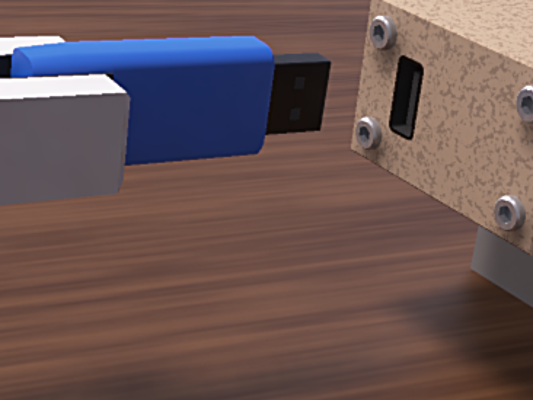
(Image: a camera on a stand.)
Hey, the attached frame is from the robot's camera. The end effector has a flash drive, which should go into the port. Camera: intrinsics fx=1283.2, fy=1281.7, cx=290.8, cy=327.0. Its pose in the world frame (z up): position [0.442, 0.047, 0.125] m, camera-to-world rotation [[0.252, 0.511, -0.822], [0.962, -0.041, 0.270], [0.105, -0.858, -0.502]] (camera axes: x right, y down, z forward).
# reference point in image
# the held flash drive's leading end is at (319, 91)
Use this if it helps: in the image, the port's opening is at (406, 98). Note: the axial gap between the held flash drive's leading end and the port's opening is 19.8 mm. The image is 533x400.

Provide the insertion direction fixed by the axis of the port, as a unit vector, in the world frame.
[-0.37, 0.93, 0.00]

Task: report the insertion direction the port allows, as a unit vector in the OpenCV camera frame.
[0.80, -0.23, 0.56]

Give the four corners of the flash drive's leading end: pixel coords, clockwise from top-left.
(317, 52), (332, 61), (321, 131), (307, 121)

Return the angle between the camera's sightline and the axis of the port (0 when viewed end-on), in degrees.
49

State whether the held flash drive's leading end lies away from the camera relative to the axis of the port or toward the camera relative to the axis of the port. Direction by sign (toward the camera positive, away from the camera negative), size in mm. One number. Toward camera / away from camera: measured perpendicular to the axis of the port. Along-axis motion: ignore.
1.8

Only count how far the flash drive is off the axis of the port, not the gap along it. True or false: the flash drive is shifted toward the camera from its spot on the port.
True

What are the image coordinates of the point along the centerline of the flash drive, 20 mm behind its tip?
(212, 98)

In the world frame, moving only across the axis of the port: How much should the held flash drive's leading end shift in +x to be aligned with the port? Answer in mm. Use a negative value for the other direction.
-0.2

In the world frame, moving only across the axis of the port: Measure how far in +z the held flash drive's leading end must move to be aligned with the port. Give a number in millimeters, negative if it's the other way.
-3.9

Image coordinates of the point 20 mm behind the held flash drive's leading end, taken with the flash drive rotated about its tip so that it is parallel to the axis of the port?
(218, 108)

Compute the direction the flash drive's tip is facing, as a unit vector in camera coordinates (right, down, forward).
[0.85, -0.14, 0.51]

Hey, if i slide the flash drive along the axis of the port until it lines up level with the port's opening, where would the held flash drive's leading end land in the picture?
(410, 77)

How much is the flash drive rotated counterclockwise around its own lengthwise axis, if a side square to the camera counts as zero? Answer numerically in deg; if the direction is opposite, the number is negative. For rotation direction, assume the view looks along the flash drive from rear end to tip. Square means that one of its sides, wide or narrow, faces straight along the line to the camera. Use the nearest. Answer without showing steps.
-22

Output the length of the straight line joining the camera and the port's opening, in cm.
22.8 cm

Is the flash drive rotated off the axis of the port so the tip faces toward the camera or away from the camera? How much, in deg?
4 deg toward

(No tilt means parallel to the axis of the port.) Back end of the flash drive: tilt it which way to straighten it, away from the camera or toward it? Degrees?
Toward the camera, 4°

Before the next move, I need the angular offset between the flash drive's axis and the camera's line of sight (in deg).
57

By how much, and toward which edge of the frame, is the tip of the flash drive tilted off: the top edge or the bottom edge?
5° toward the bottom edge

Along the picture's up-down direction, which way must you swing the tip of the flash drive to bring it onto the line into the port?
Upward

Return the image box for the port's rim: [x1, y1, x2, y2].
[391, 58, 421, 137]

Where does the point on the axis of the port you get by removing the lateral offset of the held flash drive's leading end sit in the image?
(316, 113)

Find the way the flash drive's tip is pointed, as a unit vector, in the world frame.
[-0.28, 0.96, -0.04]

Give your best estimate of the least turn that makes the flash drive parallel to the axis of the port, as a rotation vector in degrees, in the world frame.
[2, 1, 6]

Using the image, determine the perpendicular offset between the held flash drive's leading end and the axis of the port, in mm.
3.9
